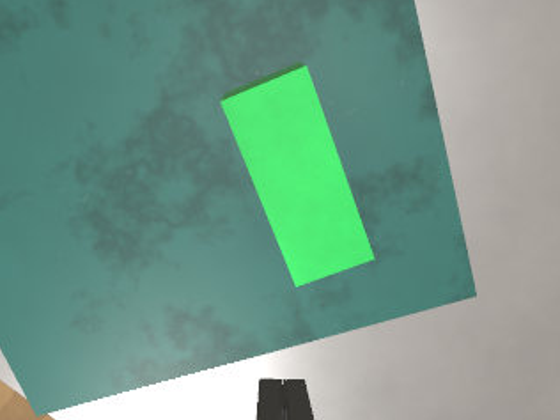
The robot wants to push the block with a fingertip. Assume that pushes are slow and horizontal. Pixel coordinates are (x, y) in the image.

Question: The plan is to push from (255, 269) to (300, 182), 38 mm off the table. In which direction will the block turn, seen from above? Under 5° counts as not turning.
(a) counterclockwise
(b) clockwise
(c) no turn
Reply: a
